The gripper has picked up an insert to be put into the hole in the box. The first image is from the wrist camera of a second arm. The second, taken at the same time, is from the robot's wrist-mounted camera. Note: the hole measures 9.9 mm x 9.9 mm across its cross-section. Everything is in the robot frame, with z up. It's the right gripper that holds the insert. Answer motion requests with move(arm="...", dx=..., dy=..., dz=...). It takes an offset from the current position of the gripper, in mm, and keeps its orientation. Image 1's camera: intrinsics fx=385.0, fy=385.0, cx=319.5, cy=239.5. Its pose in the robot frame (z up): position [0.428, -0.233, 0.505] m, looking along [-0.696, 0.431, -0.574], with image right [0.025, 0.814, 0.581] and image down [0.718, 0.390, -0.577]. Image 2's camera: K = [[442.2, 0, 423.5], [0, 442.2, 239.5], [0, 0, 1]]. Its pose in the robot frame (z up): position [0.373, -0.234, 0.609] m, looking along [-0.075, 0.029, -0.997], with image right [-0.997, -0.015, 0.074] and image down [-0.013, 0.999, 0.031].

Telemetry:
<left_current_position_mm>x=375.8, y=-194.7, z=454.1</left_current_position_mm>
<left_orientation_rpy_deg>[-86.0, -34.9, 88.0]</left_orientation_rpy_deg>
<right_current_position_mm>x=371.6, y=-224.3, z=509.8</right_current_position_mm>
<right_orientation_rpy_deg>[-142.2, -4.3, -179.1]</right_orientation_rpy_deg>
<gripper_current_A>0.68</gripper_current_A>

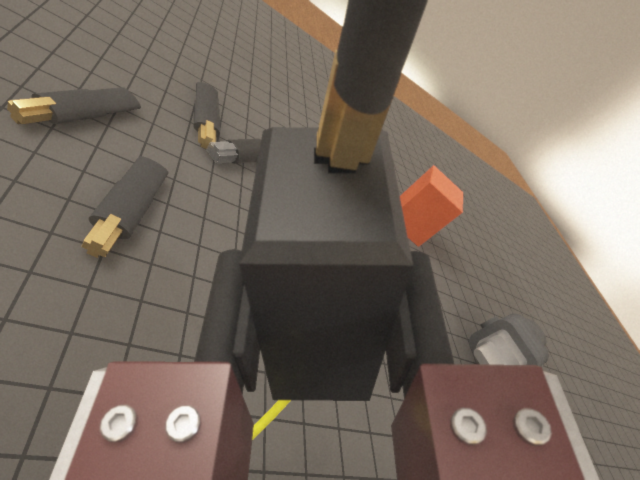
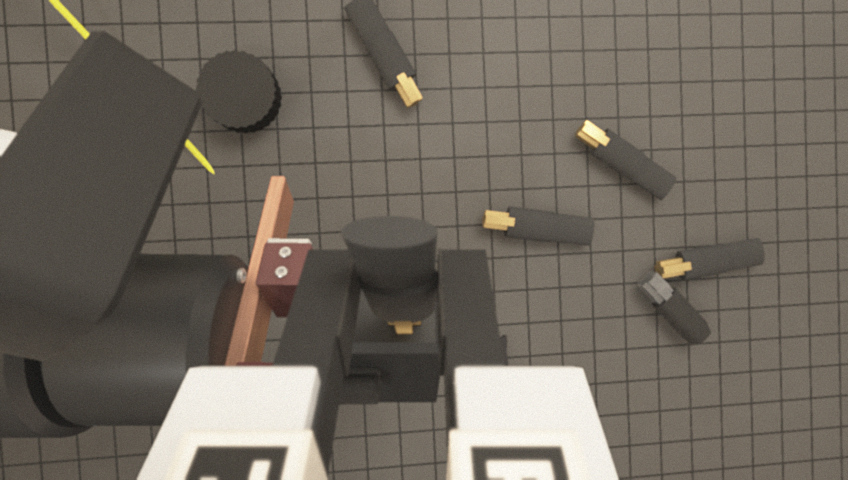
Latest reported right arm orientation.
[-142.2, -4.3, -179.1]
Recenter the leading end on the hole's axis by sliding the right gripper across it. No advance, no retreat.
move(arm="right", dx=0.0, dy=-0.1, dz=-0.1)
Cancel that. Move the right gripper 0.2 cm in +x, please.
move(arm="right", dx=2.0, dy=0.0, dz=0.0)
